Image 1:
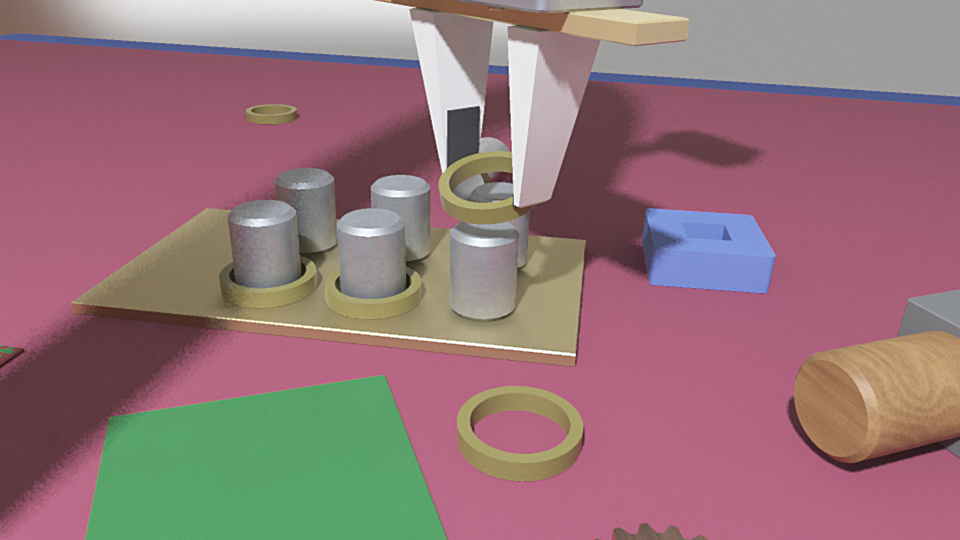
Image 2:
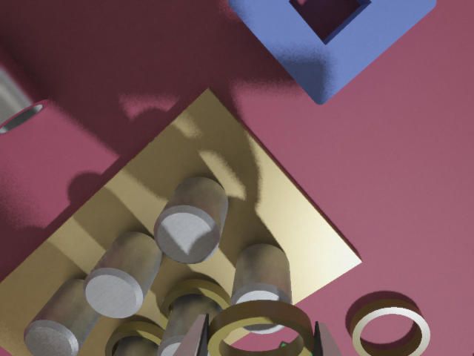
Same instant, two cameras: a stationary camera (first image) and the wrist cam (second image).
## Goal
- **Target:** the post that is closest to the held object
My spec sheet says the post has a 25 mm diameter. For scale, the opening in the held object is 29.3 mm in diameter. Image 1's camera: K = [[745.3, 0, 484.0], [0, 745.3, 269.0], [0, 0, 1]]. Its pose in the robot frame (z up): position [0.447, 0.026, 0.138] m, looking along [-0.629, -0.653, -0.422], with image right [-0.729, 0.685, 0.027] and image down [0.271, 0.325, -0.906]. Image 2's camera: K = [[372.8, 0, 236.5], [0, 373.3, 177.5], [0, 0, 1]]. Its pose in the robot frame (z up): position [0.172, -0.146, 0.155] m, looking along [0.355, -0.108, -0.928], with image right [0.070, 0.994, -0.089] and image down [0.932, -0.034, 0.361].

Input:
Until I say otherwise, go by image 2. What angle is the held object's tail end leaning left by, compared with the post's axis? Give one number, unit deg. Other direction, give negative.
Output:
-7
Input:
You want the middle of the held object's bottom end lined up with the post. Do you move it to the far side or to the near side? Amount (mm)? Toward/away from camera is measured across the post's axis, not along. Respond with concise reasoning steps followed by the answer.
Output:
Image 2: leading end at x=259, y=329, post at x=261, y=312
Image 1: leading end at x=492, y=194, post at x=484, y=227
Let g be the gap along the axis, d the offset away from image 2's camera, and s the offset to the right in image 2
s ≈ -0.1 mm
In image 2 it looks 5.8 mm out along the axis: 0.66 g + 0.75 d = 5.8
In image 1 it looks 12.1 mm out along the axis: 0.93 g - 0.23 d - 0.29 s = 12.1
Solving: g = 12.2 mm, d = -3.0 mm
Answer: far side, 3.0 mm
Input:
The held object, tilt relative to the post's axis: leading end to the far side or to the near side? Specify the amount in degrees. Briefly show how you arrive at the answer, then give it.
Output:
If it were straight, the held object would be seen about 43° from end-on
It's seen about 59° from end-on
Its tail end leans 59 - 43 = 16° to the far side, so its leading end points to the near side
Answer: near side, 16 degrees
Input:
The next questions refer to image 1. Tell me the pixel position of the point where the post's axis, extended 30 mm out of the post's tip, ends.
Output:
x=487, y=147
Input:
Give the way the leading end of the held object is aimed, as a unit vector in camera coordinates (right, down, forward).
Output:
[0.11, 0.76, 0.64]
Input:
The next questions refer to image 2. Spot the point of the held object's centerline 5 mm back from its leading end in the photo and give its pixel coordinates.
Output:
x=260, y=343
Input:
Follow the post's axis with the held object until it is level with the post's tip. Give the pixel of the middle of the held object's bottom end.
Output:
x=260, y=306
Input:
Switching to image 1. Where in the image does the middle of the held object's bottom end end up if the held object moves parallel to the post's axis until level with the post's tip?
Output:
x=490, y=226
